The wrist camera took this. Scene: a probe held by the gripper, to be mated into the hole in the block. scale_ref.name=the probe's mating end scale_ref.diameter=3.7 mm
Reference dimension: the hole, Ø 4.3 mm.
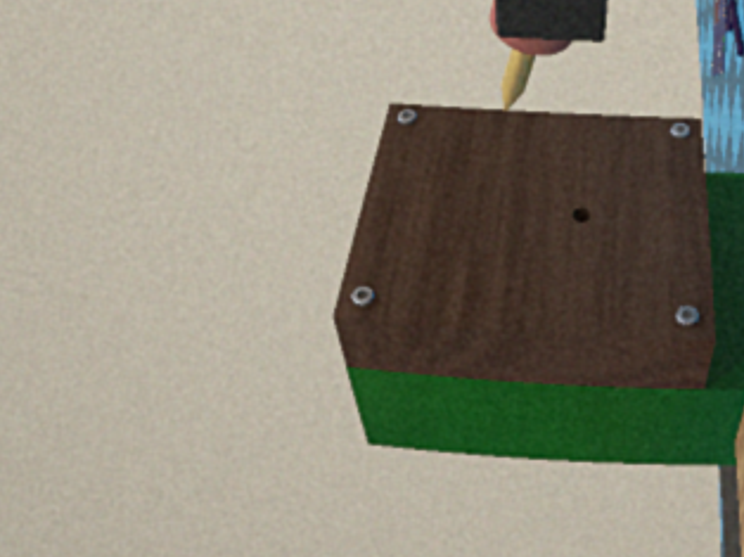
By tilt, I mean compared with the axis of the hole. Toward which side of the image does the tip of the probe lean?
Left

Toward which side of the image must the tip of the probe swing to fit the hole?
Right

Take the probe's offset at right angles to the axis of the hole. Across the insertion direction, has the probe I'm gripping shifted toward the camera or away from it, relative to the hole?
It has shifted toward the camera.

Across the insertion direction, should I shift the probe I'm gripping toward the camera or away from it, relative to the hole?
I should shift it away from the camera.

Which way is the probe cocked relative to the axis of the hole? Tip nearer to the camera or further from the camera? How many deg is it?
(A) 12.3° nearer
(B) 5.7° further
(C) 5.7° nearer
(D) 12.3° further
B

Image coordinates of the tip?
(505, 110)

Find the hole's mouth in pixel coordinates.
(581, 215)

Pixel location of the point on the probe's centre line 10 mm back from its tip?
(519, 65)

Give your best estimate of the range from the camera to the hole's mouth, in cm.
22.5 cm

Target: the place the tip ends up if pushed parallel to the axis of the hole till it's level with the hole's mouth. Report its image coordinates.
(514, 351)

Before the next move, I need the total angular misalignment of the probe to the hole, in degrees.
14.2
